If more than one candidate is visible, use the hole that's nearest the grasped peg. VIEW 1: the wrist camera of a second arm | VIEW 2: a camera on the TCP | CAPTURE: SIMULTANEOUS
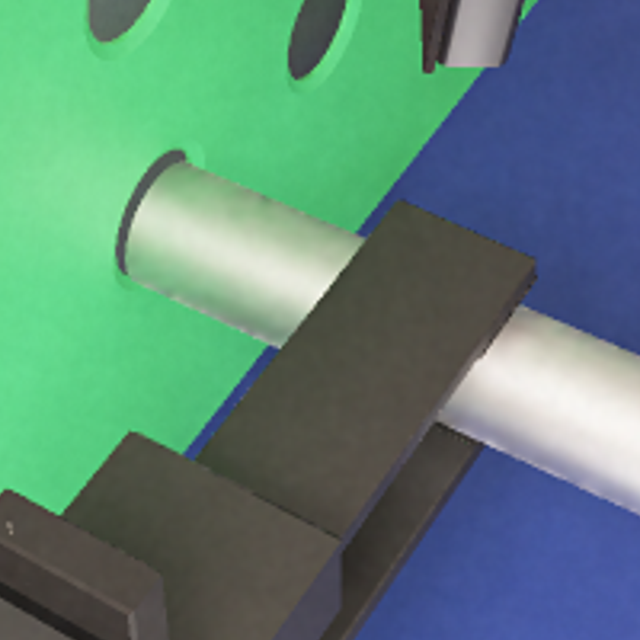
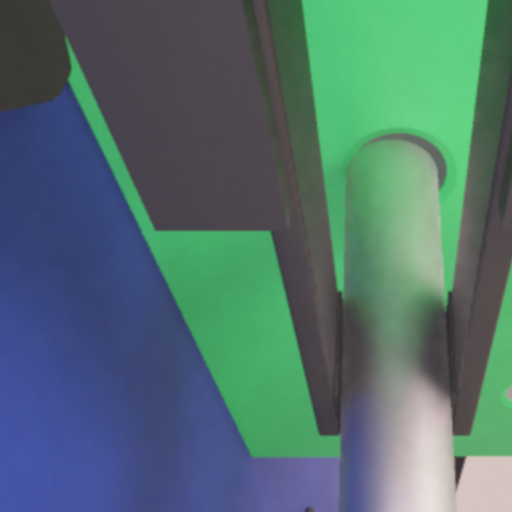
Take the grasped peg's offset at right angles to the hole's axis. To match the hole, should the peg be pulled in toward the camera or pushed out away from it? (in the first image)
Pulled in
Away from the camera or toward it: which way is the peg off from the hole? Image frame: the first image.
away
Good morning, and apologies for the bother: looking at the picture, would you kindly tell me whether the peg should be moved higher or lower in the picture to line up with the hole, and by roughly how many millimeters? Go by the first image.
Higher, by 0.9 mm
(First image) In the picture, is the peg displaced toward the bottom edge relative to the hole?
Yes
